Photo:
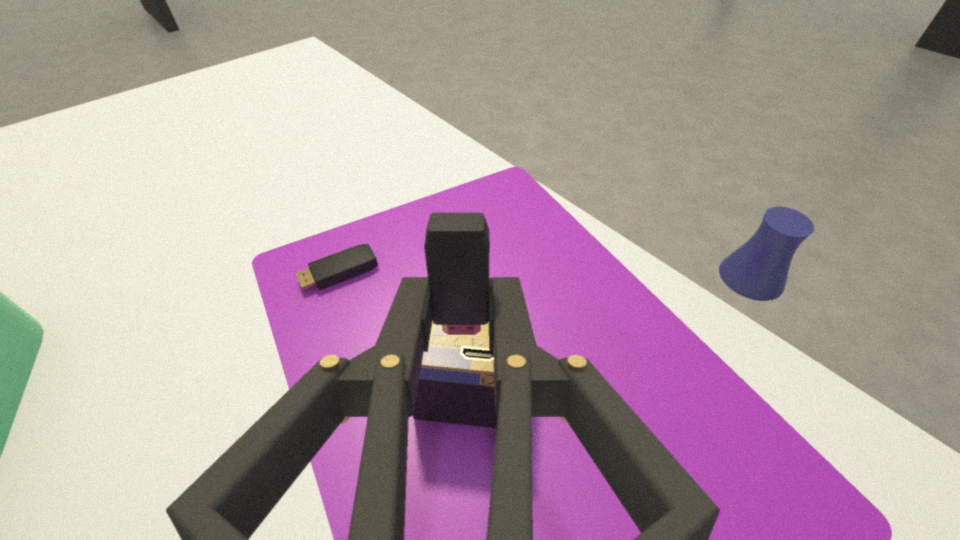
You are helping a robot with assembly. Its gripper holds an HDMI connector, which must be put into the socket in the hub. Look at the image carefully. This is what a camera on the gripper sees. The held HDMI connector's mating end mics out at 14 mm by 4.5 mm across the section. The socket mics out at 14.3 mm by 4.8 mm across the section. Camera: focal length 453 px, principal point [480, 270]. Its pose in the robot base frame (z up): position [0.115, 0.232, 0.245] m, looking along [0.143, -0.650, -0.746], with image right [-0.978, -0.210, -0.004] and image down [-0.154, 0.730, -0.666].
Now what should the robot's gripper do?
Swing the HDMI connector's top 3° toward the viewer, pivoting on its lower end. Twist it 6° clockwise, as seen from its top. Move the HDMI connector 6 mm to the right and 10 mm away from the viewer. Then guide it straight in.
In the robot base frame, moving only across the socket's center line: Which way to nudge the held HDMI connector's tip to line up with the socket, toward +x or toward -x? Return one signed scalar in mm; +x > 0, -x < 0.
-4
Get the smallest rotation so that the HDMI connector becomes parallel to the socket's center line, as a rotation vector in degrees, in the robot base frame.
[-3, 0, 0]
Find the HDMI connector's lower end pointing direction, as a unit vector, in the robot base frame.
[-0.01, 0.06, -1.00]
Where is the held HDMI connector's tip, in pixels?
[461, 330]
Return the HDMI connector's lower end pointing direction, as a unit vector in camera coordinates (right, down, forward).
[0.00, 0.71, 0.71]
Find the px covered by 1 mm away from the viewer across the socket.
2.0
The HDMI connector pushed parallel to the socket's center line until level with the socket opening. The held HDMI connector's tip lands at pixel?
[464, 375]
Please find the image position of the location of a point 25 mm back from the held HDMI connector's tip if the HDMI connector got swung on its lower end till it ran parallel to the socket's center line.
[459, 286]
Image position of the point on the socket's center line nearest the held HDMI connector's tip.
[477, 307]
